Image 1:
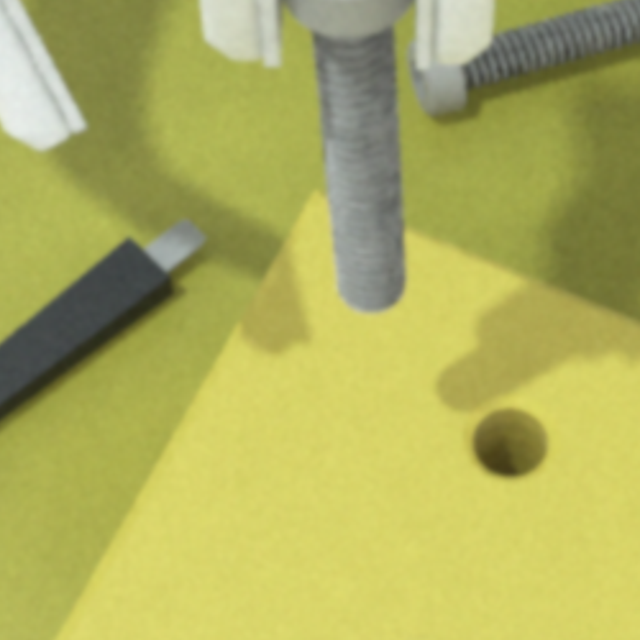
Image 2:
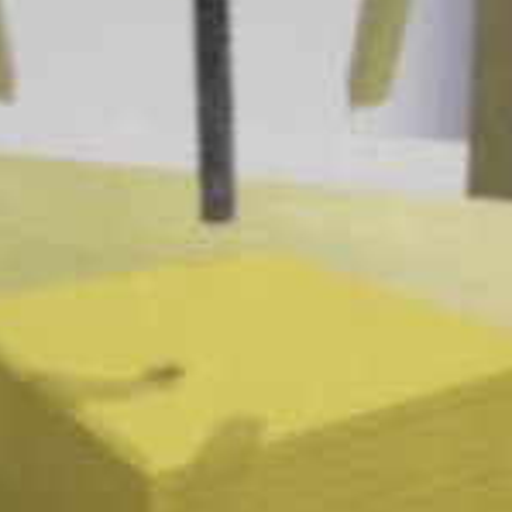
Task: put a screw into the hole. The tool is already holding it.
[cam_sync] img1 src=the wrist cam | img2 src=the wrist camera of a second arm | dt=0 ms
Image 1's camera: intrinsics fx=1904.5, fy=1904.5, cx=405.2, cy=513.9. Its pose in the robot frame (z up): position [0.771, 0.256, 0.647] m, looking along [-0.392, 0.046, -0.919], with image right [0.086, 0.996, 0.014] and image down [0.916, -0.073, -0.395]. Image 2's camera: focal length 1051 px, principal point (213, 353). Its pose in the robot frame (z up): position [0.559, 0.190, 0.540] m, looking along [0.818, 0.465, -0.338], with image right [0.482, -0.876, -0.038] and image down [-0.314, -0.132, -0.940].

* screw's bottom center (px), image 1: (372, 286)
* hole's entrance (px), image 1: (511, 437)
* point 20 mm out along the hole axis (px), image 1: (526, 339)
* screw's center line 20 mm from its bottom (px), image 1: (361, 140)
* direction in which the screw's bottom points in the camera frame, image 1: [0.03, 0.45, 0.90]
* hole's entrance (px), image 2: (160, 369)
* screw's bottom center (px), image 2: (218, 220)
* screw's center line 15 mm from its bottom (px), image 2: (215, 116)
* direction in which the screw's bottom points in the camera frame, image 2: [0.04, 0.92, 0.40]
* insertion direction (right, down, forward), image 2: [0.04, 0.94, 0.34]
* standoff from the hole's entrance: 2.61 cm
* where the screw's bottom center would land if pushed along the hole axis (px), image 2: (224, 387)
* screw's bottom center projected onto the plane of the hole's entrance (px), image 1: (372, 421)
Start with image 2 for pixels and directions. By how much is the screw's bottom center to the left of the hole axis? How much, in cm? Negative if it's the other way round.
-1.00
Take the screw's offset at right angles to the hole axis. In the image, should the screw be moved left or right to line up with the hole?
Left
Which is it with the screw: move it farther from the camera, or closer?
Move it farther from the camera, 9.2 mm.
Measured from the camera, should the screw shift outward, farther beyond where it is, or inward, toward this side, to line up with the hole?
Outward
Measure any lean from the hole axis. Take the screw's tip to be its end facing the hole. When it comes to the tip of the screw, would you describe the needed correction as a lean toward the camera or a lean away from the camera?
Toward
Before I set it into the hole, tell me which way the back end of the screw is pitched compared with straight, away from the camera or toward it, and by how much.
Toward the camera by 3.9°
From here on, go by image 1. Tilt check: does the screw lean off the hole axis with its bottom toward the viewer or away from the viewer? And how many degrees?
3.0 degrees toward
